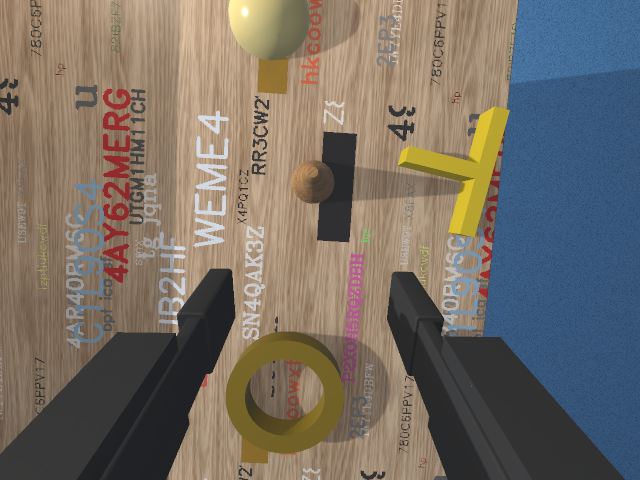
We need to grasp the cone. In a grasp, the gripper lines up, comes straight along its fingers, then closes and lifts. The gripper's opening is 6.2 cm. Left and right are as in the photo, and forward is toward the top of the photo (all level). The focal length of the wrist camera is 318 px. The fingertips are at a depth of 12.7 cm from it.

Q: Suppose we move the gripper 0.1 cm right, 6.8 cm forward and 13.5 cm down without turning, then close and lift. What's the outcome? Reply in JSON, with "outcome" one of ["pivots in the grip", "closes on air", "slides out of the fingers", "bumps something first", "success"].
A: {"outcome": "success"}

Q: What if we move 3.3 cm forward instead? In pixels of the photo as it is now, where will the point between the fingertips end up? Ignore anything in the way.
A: (311, 213)

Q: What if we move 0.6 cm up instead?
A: (311, 299)

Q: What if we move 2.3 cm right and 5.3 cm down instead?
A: (352, 271)

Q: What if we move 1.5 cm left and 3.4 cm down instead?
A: (282, 278)
